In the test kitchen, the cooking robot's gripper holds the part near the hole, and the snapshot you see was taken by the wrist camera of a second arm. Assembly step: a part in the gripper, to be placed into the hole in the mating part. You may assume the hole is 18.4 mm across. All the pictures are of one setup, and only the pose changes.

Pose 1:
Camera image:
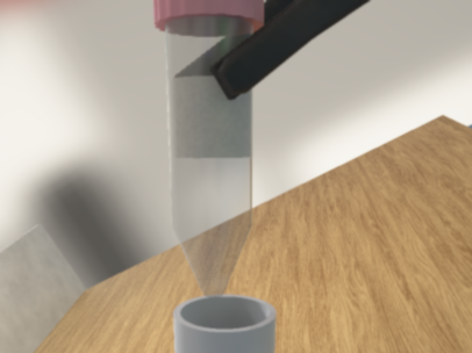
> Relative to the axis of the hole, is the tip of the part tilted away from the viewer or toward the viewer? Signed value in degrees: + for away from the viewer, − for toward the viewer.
-3.7
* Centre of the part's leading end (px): (213, 294)
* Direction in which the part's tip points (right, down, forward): [0.01, 0.97, 0.24]

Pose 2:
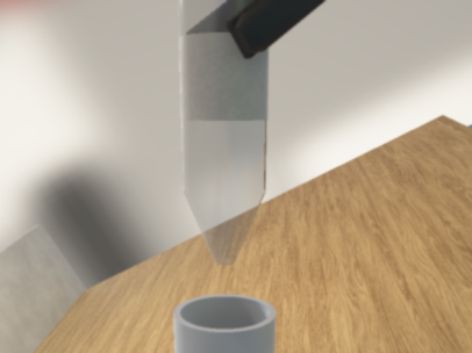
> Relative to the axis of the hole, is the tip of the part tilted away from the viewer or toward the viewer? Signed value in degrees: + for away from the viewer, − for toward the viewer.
0.0
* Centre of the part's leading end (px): (224, 262)
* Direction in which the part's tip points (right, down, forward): [0.00, 0.95, 0.31]

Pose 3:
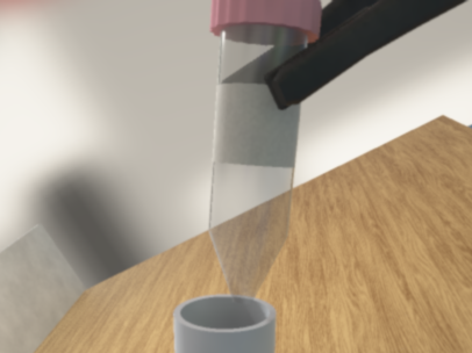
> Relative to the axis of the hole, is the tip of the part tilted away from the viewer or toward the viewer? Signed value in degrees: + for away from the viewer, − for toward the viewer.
-4.0
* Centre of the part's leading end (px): (242, 300)
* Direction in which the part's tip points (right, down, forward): [-0.07, 0.97, 0.24]

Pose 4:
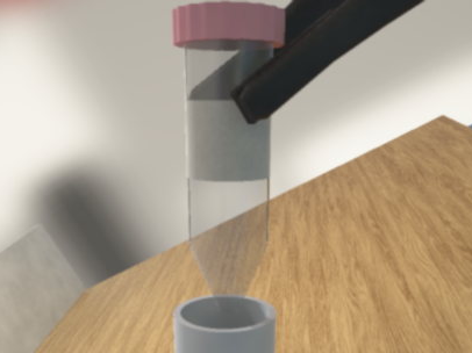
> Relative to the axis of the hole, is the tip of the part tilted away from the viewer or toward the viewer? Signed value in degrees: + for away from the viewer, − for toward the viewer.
0.1
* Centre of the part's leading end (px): (228, 309)
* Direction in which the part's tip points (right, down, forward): [0.00, 0.95, 0.31]

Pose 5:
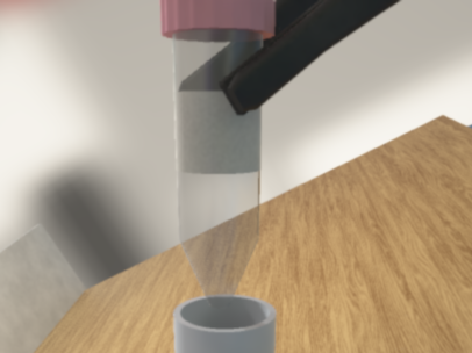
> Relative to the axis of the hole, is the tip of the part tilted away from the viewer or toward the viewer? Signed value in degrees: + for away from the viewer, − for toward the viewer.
0.1
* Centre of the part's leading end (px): (219, 305)
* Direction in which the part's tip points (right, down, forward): [0.00, 0.95, 0.31]

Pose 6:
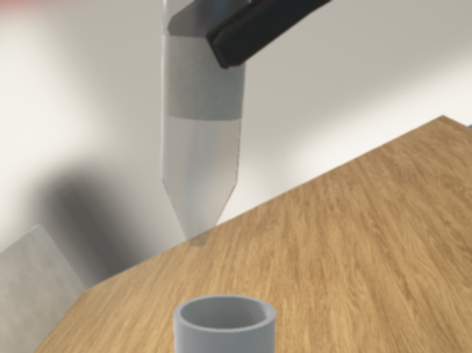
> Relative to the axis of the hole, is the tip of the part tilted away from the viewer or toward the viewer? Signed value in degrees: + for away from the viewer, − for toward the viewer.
7.6
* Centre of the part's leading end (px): (196, 243)
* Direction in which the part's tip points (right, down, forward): [-0.07, 0.90, 0.43]

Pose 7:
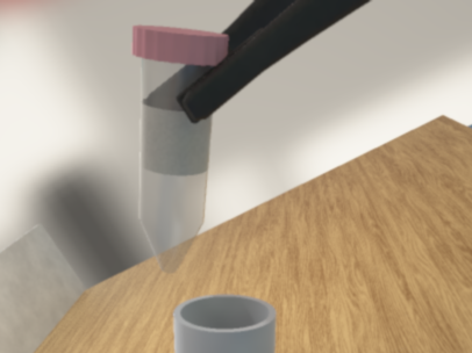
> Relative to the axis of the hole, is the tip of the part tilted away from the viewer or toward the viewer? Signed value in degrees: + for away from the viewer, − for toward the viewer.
10.4
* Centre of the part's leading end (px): (169, 269)
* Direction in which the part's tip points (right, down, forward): [-0.10, 0.88, 0.47]

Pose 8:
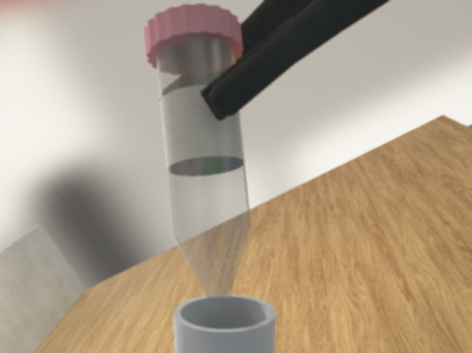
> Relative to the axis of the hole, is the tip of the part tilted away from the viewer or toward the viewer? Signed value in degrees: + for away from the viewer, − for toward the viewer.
-19.6
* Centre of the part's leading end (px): (219, 300)
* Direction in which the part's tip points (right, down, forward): [0.10, 0.99, -0.03]
